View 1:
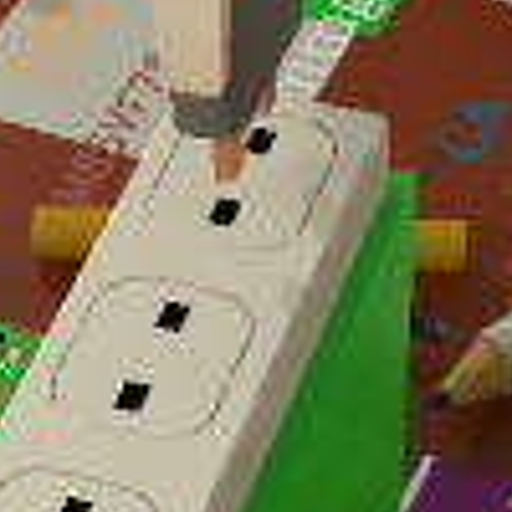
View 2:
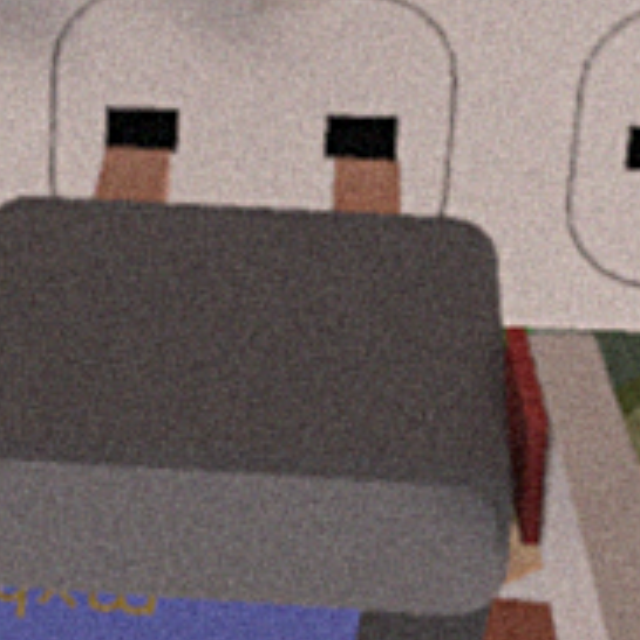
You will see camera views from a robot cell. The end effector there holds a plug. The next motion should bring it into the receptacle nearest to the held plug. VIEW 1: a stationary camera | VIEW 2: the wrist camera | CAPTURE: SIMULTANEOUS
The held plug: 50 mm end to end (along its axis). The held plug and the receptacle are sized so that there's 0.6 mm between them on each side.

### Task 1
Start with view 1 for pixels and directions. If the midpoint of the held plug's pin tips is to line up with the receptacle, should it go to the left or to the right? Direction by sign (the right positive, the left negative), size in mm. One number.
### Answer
-1.0

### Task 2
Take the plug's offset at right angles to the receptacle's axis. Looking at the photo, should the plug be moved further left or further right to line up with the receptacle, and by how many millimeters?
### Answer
Further left, 1.0 mm

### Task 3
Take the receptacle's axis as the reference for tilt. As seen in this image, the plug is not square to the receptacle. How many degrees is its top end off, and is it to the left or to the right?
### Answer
4 degrees, to the left

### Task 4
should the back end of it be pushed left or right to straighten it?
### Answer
right

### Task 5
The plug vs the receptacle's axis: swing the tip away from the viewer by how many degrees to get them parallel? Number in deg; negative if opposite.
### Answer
6

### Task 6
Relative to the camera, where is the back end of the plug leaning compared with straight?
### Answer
Away from the camera

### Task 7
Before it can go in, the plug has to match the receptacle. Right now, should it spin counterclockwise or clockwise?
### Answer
clockwise

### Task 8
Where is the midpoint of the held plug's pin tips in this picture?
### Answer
(247, 140)

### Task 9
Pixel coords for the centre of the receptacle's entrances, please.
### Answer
(243, 176)

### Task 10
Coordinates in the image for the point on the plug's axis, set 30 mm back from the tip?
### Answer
(234, 11)

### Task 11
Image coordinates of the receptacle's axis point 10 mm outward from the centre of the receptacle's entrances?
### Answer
(242, 138)

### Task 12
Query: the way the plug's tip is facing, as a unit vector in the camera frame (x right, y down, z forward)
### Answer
[0.11, 0.71, 0.70]

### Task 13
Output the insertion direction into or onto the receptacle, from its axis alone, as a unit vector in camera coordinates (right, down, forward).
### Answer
[0.04, 0.63, 0.77]

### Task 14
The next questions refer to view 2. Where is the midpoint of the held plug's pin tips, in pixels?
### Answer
(252, 169)

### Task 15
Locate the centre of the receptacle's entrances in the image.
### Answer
(251, 134)

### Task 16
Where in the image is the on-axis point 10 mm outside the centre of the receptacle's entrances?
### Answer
(252, 181)

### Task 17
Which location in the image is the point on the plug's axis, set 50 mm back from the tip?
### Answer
(205, 532)

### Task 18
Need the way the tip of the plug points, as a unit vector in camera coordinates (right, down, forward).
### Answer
[0.08, -0.42, 0.90]

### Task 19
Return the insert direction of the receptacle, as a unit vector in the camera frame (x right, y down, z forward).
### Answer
[0.00, -0.34, 0.94]

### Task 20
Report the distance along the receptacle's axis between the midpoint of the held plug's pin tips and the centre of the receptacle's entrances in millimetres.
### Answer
9.8 mm

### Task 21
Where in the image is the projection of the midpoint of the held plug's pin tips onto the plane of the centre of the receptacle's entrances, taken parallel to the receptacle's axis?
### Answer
(251, 124)

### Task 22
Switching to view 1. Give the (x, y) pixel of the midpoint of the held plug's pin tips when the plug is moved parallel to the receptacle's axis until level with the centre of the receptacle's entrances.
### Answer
(248, 177)

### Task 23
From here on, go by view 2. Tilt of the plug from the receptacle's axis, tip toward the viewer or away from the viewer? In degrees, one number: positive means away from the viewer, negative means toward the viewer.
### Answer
-5

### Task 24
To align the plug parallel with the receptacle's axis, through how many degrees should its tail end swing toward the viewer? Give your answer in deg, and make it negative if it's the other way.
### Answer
5
